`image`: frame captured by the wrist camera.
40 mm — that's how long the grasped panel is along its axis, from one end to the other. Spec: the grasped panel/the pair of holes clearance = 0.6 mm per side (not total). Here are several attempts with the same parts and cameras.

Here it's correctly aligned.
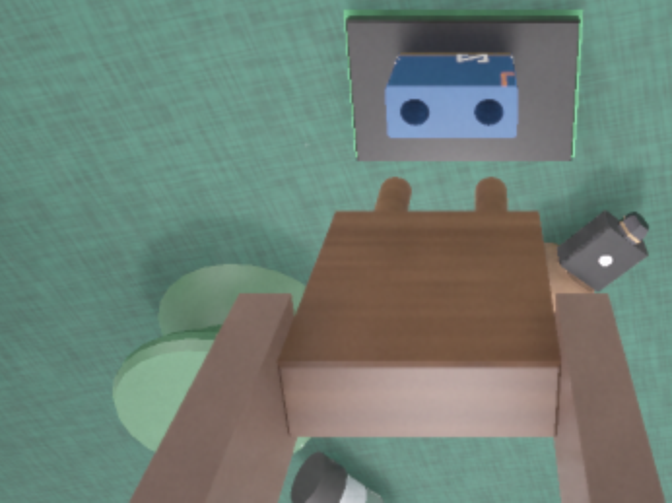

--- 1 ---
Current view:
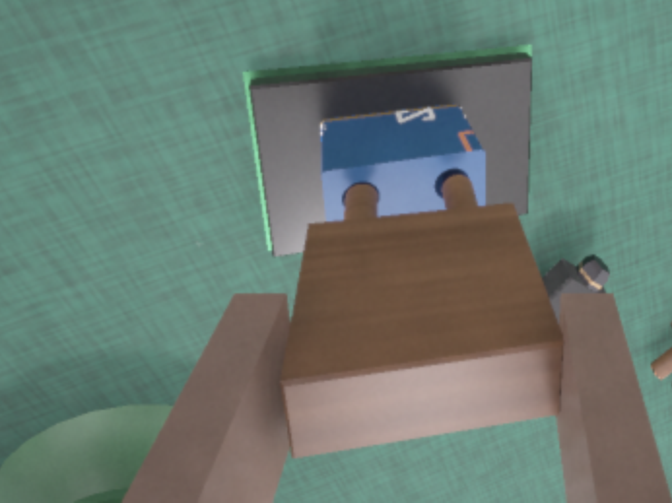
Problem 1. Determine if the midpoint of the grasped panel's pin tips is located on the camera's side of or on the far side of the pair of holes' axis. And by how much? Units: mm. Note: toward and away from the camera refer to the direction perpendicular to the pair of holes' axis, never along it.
camera's side, 2 mm
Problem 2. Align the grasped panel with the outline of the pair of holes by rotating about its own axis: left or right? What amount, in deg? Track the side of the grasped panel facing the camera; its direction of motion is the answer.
0°
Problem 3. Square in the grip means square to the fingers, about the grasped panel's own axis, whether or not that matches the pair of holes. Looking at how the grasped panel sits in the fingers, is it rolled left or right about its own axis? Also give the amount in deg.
0°

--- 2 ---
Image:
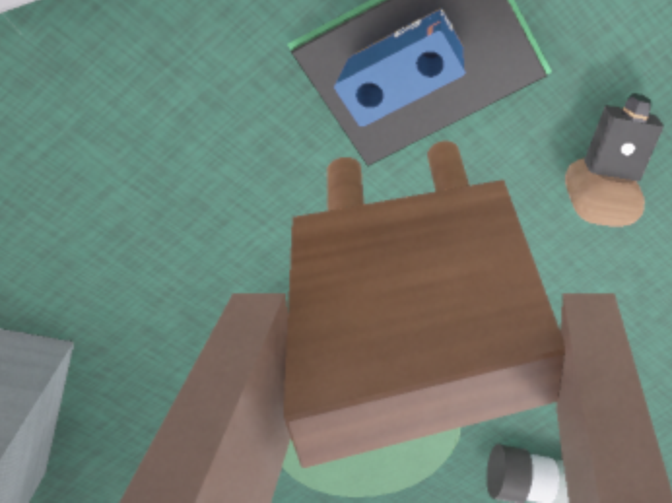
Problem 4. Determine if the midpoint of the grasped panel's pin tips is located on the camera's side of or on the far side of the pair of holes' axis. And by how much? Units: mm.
camera's side, 3 mm
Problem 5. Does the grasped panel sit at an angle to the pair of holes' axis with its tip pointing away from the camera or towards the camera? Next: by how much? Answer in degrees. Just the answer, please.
towards, 12°
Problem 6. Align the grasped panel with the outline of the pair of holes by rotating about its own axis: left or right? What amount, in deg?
left, 26°
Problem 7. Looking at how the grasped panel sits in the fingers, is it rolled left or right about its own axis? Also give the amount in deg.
0°
